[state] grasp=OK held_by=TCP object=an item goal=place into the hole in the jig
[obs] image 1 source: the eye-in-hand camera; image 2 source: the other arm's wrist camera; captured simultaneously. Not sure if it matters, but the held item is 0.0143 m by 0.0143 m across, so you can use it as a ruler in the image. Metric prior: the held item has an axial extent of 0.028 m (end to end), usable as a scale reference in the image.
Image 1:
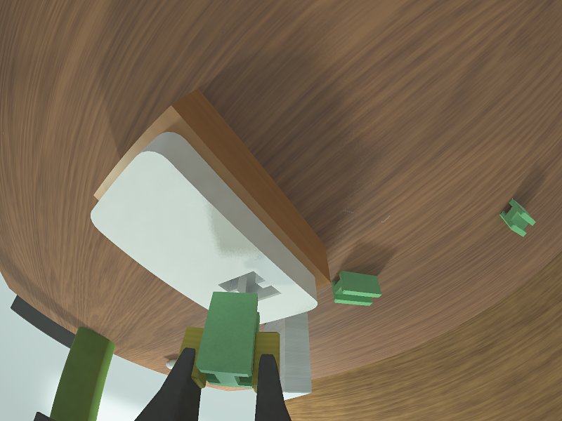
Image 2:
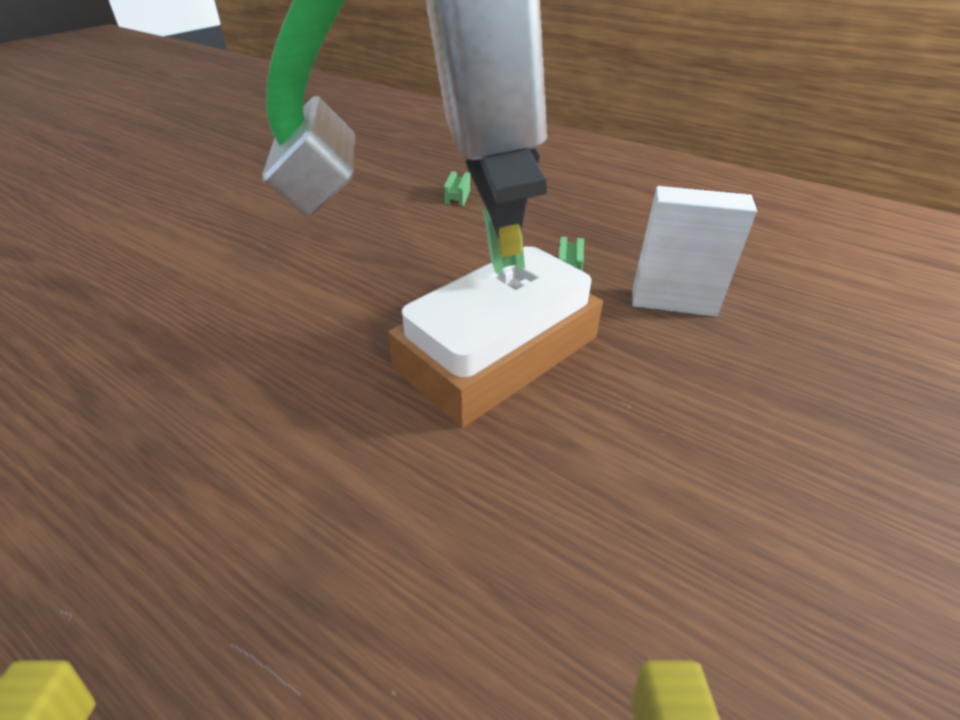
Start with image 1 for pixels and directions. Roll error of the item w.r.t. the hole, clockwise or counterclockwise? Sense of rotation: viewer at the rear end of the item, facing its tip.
clockwise

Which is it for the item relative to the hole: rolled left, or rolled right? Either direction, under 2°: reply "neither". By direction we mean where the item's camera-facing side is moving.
right

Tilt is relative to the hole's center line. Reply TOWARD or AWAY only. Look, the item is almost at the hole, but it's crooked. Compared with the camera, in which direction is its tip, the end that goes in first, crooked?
AWAY

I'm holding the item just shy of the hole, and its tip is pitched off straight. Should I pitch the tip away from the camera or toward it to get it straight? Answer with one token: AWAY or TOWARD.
TOWARD

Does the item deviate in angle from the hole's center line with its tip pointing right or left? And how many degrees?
1° right

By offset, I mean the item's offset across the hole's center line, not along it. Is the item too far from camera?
No

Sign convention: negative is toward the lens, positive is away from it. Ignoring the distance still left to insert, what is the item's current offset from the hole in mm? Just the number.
-4.4
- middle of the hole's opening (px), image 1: (249, 289)
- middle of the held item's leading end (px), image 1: (237, 304)
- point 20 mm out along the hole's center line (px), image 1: (245, 338)
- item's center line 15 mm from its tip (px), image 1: (232, 342)
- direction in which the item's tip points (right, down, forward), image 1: [0.00, -0.51, 0.86]
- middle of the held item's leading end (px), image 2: (507, 263)
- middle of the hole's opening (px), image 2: (515, 276)
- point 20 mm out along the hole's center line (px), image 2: (517, 240)
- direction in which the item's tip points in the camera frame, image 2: [0.14, 0.72, 0.68]
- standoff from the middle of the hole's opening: 9.2 mm
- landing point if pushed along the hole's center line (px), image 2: (506, 280)
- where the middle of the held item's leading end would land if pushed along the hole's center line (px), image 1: (240, 282)
